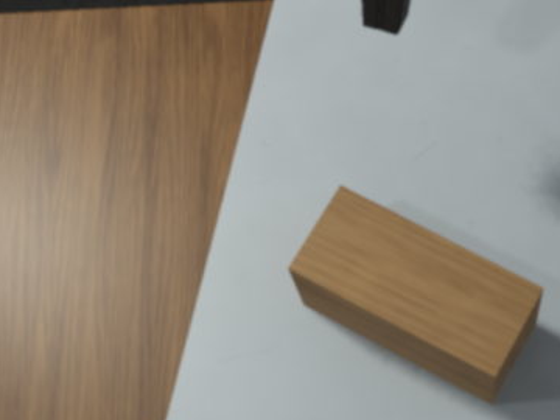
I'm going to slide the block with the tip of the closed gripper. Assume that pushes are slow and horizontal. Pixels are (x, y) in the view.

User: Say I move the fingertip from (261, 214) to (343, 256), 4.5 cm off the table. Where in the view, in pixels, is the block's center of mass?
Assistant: (417, 297)

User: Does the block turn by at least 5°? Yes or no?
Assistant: No
